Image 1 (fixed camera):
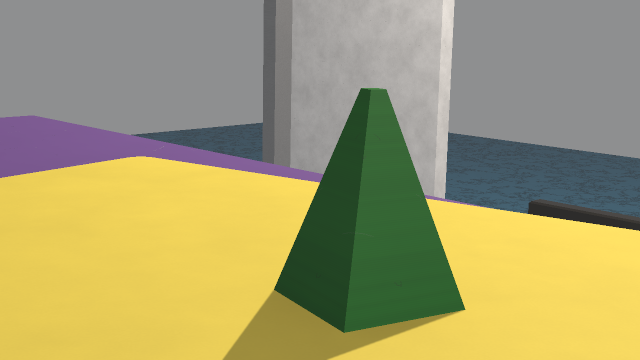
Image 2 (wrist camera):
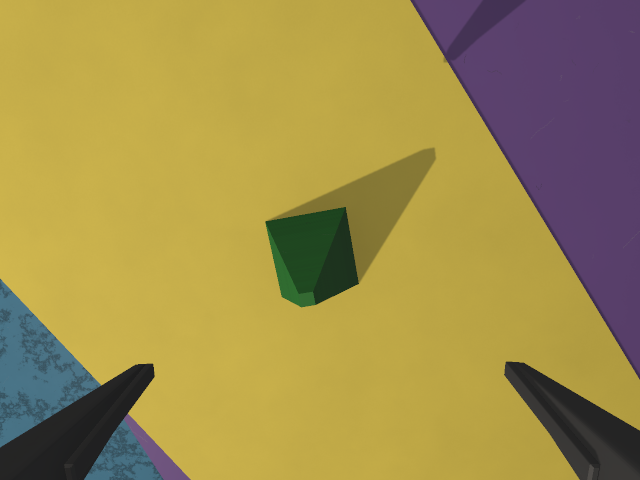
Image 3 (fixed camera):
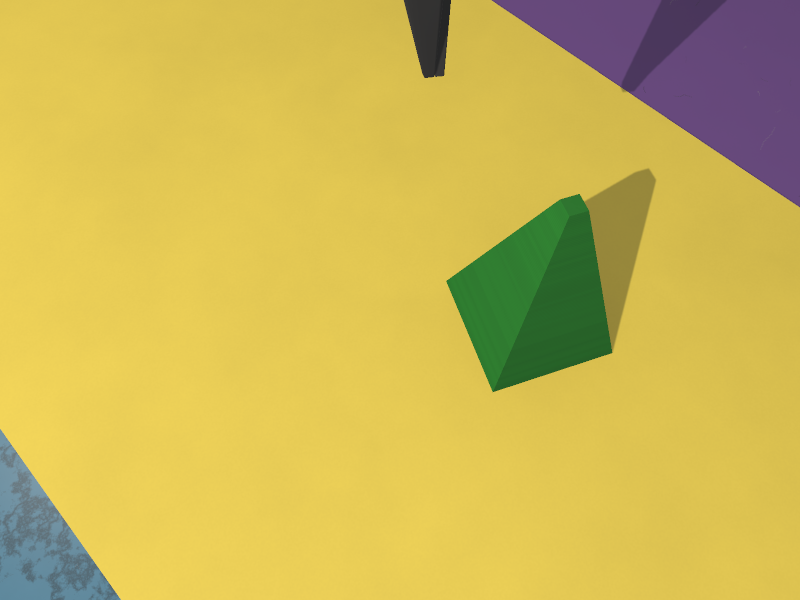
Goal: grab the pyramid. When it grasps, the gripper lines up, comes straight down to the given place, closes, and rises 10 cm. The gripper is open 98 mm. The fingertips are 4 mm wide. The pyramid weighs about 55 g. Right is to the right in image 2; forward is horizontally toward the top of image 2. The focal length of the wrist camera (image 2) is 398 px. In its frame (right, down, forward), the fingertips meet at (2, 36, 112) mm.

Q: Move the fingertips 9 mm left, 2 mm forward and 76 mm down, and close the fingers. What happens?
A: It's held firmly, and lifts cleanly.

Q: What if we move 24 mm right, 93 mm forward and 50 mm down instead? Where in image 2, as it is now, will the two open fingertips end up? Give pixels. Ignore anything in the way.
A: (258, 53) and (541, 48)

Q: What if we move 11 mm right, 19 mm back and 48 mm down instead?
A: (234, 347) and (475, 346)

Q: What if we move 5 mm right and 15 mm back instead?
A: (177, 416) and (516, 415)

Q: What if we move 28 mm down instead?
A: (188, 325) and (468, 323)
